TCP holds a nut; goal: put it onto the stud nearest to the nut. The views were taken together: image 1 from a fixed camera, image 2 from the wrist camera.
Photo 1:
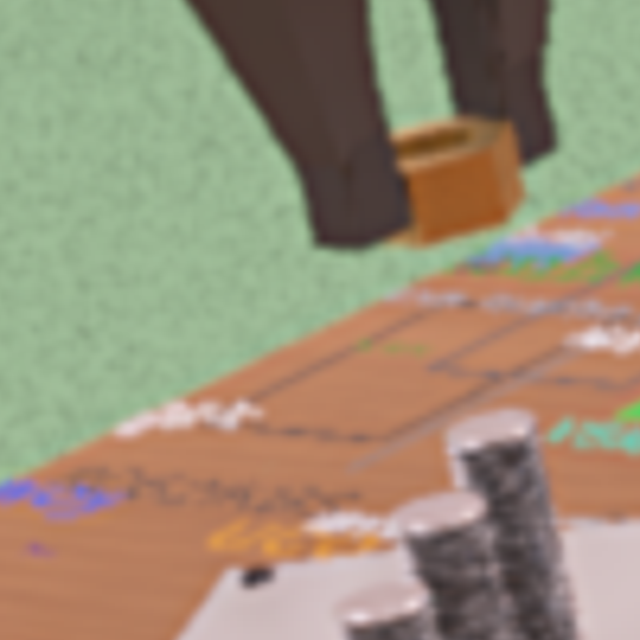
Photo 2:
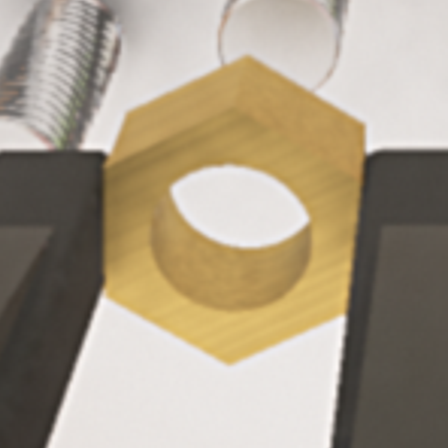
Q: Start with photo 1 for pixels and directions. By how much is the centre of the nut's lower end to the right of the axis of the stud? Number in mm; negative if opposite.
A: 0.0
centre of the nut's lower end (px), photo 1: (443, 222)
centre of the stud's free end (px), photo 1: (489, 425)
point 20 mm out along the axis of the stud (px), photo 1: (448, 245)
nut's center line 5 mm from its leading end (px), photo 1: (433, 176)
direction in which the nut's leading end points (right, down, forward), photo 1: [0.15, 0.91, 0.38]
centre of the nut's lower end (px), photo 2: (246, 178)
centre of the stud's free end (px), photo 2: (278, 46)
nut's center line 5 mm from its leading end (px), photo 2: (237, 214)
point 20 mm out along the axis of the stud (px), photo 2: (250, 161)
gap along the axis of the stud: 22.5 mm
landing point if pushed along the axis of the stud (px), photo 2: (278, 46)
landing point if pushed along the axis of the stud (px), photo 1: (489, 425)
